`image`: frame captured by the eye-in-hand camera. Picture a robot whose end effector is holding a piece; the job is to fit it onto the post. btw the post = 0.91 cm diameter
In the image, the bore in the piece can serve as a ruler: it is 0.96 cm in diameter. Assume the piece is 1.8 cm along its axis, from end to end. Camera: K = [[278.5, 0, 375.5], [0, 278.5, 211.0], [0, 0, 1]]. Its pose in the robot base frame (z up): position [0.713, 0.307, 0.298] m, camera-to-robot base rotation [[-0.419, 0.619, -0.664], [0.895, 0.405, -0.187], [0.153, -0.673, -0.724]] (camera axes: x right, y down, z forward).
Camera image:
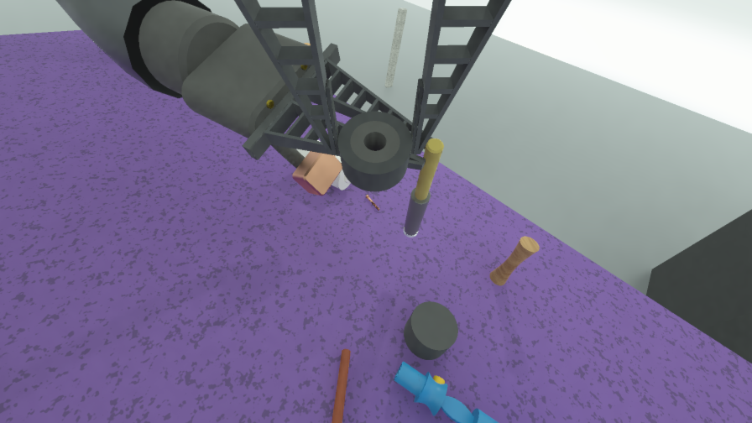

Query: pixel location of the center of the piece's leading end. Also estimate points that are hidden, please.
(374,162)
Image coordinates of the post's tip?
(435,144)
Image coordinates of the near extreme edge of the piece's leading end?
(369,192)
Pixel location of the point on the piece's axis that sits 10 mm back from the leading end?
(374,151)
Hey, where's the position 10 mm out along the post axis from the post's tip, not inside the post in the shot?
(438,132)
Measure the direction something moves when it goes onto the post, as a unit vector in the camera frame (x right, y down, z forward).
[0.03, 0.37, 0.93]
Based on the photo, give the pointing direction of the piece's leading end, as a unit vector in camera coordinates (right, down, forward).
[-0.02, 0.36, 0.93]
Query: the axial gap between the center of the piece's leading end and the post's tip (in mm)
4.2
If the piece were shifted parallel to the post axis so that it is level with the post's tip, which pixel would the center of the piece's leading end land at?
(374,167)
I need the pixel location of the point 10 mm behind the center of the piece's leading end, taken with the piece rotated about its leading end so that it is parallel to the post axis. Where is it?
(373,151)
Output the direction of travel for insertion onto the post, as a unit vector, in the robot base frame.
[-0.40, 0.00, -0.91]
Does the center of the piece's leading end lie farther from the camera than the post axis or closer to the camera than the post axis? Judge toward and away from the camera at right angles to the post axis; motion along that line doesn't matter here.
closer
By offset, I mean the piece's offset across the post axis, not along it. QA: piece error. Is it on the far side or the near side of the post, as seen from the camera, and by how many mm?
Near side, 17.1 mm
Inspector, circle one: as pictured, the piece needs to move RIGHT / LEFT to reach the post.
Right
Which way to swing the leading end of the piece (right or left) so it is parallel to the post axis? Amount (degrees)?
3° right
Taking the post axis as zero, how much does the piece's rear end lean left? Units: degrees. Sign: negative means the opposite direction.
-3
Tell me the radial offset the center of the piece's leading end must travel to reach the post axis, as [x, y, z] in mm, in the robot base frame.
[-23.0, 21.9, 10.1]
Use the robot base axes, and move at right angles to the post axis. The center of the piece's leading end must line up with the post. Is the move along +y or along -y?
+y
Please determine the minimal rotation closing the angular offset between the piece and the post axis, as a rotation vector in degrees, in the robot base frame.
[3, 1, -1]
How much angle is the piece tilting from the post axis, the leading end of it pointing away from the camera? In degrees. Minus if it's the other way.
0
